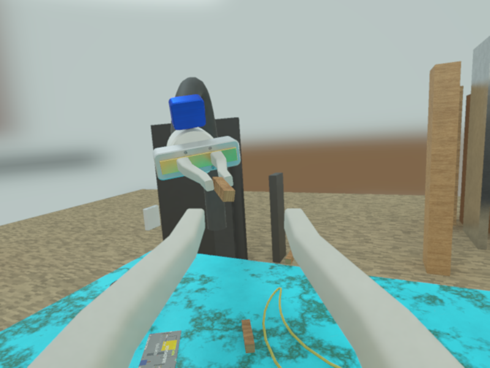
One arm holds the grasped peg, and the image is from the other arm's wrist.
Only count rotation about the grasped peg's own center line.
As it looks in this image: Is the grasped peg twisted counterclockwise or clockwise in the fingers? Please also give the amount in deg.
Clockwise, 13°

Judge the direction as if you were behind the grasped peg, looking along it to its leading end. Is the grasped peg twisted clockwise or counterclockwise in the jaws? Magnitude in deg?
Counterclockwise, 13°
